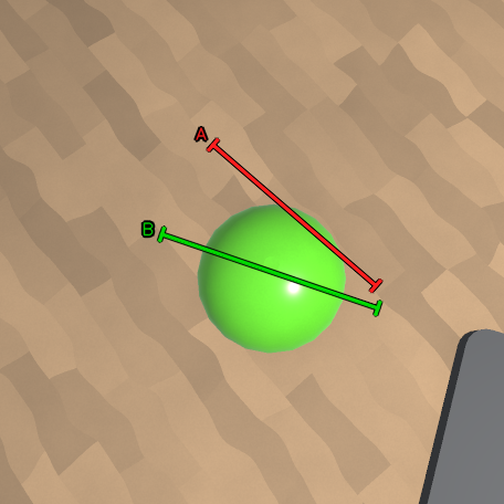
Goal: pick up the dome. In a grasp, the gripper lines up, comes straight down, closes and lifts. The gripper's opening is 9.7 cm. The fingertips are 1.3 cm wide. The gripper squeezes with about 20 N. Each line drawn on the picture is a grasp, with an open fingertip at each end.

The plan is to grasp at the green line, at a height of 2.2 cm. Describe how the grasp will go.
It slips out of the fingers as they lift.
